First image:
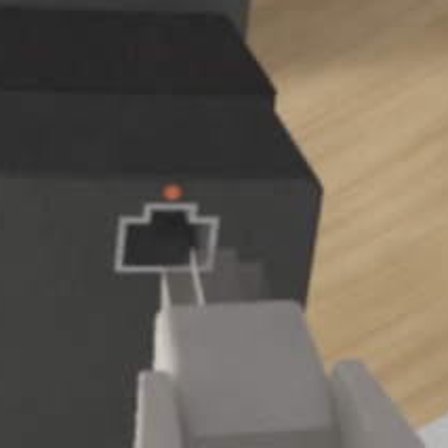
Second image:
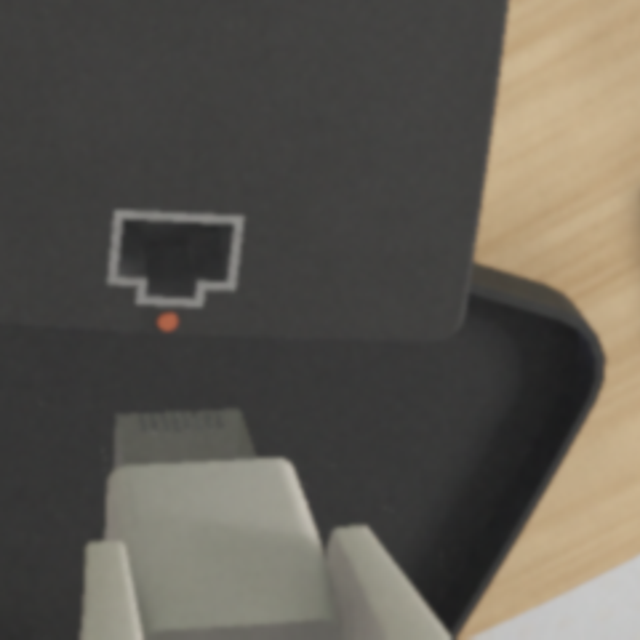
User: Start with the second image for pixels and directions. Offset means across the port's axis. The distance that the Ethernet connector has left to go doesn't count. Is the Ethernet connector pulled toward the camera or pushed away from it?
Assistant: pushed

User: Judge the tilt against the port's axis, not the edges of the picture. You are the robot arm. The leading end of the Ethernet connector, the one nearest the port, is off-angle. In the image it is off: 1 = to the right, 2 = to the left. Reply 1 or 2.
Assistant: 2

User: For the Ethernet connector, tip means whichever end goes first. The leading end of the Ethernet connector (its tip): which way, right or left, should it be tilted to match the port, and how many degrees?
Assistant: Right, 3°

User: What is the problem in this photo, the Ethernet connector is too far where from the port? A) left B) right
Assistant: A

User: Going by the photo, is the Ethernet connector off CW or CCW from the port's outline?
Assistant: It's off 4° CCW.

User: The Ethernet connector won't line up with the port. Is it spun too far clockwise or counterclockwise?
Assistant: It's spun 4° too far counterclockwise.

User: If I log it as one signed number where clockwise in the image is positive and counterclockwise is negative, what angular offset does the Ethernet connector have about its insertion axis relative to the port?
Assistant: -4°
